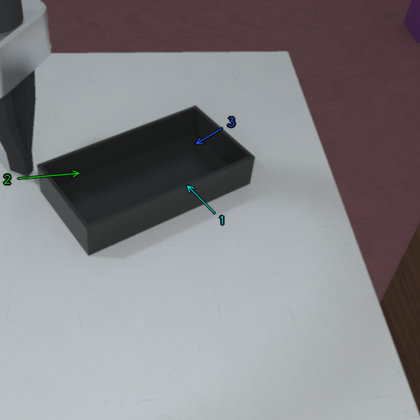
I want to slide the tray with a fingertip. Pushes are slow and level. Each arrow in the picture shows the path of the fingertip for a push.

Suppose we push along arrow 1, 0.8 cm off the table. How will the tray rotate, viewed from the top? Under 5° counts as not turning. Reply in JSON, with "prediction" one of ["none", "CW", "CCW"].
{"prediction": "CCW"}
